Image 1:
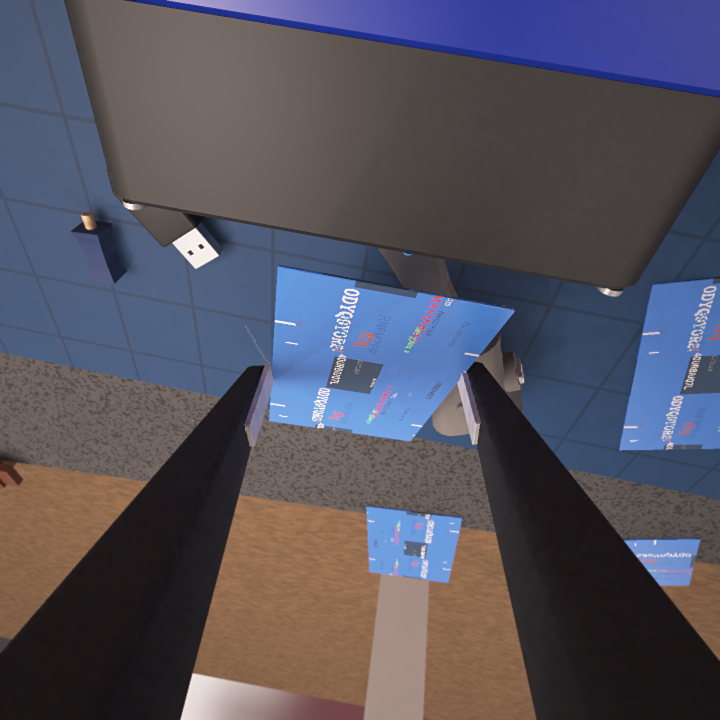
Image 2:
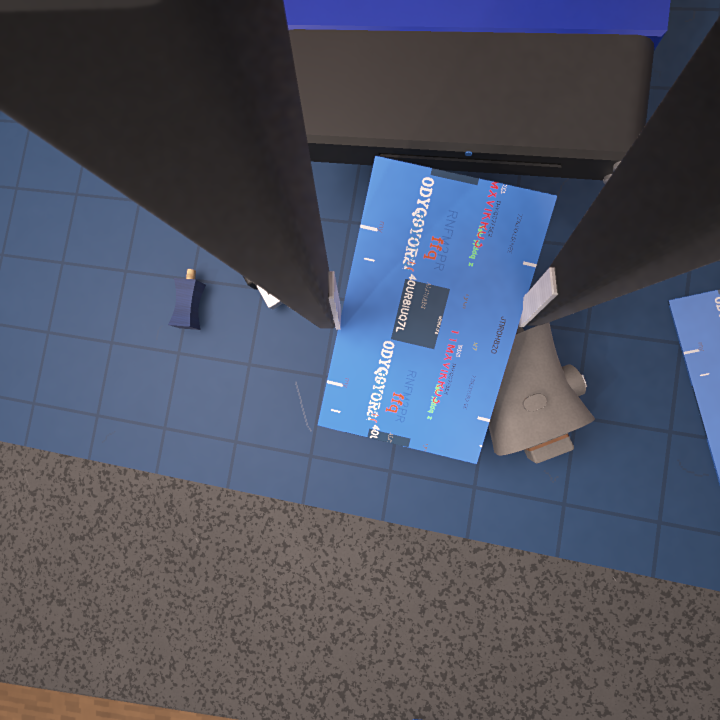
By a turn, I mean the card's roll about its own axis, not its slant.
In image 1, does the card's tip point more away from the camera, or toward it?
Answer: toward
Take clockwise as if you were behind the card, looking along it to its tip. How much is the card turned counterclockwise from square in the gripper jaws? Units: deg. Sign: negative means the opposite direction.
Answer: 4.0
